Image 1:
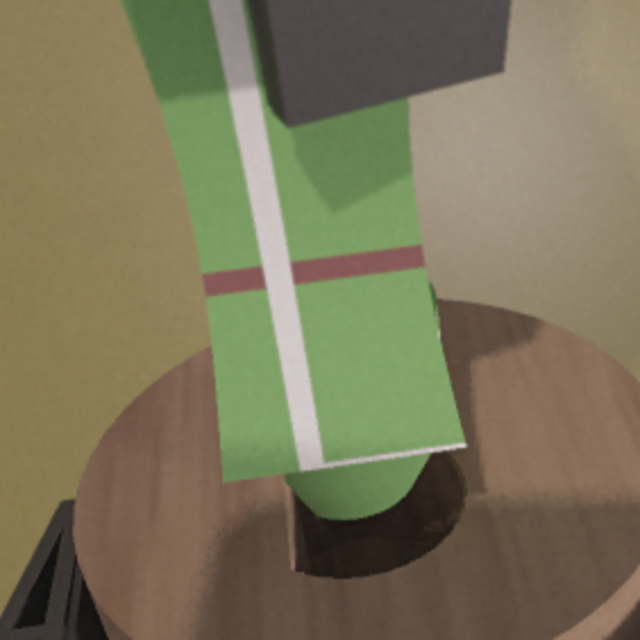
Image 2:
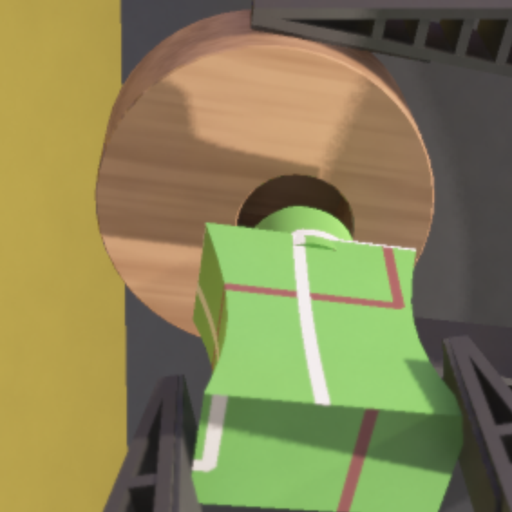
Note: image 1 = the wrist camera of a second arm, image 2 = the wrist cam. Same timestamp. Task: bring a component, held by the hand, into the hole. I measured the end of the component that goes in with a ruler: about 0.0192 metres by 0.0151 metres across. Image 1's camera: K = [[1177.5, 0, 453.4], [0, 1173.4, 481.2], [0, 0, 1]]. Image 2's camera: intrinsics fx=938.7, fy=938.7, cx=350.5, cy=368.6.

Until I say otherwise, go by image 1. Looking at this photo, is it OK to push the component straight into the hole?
Yes. It's lined up and straight, so guide it straight in.
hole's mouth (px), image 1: (355, 497)
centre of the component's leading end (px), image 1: (351, 474)
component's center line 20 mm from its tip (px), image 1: (322, 296)
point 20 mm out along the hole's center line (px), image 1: (326, 326)
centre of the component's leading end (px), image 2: (296, 237)
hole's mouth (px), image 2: (295, 229)
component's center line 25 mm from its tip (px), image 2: (307, 316)
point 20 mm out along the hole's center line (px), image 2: (303, 289)
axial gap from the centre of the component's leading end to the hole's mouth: 3 mm
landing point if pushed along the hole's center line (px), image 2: (295, 229)
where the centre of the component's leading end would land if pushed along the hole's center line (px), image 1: (354, 497)
